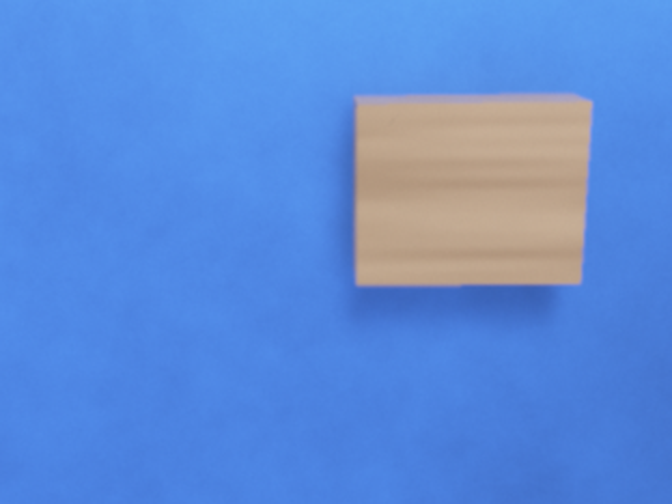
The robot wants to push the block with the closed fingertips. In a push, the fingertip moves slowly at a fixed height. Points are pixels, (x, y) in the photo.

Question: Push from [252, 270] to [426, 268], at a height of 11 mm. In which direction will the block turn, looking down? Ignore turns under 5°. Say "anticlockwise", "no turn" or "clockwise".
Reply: anticlockwise
